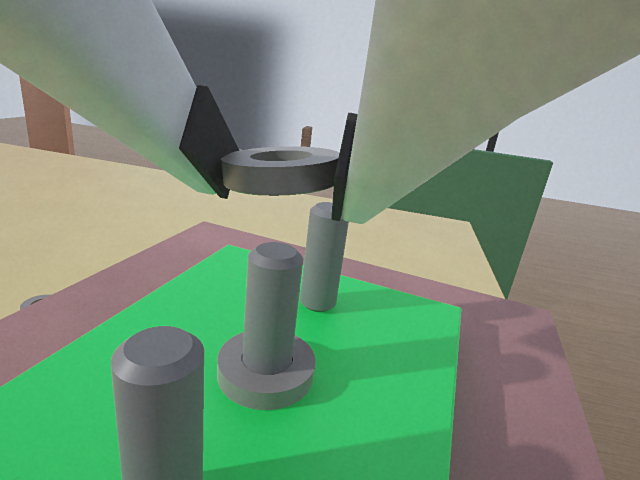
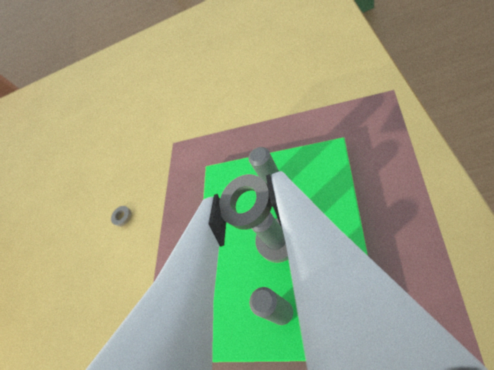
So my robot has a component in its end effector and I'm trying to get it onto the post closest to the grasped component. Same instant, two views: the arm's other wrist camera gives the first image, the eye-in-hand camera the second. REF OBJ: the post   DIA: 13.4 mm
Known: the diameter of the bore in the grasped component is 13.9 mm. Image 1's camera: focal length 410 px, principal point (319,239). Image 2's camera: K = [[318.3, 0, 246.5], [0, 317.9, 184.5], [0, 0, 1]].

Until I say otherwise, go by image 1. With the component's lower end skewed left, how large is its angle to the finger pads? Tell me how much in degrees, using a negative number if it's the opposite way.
-10
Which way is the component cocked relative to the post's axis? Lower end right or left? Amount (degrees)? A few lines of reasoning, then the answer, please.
Lower end at (282,180)
10 mm back along its center line: (280,135)
If it were straight, that would be at (286,136)
The difference has a component of 6.1 px left
At about 4.62 px/mm, that's 6.1 / 4.62 = 1.3 mm
Its back end leans asin(1.3 / 10) = 7° that way, so its lower end points right
Answer: Right, 7°
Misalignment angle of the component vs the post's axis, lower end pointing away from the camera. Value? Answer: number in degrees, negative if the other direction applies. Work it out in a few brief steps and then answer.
If it were straight, the component would be seen about 75° from end-on
It's seen about 77° from end-on
Its back end leans 77 - 75 = 2° farther from the camera, so its lower end points closer to the camera
Answer: -2
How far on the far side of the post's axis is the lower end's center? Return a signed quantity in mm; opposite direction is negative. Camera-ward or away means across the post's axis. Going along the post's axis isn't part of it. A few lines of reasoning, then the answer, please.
Image 1: lower end at (282,180), post at (276,250)
Image 2: lower end at (248,203), post at (259,218)
Let g be the gap along the axis, d the offset away from image 1's camera, and s the offset to the right in image 1
s ≈ 0.1 mm
In image 1 it looks 15.8 mm out along the axis: 0.91 g + 0.42 d = 15.8
In image 2 it looks 8.9 mm out along the axis: 0.49 g + 0.86 d - 0.15 s = 8.9
Solving: g = 17.1 mm, d = 0.6 mm
Answer: 0.6
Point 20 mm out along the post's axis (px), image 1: (283,168)
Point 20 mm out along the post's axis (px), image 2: (246,202)
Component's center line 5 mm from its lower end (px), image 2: (243,199)
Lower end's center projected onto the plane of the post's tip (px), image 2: (259,217)
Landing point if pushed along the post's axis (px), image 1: (277,249)
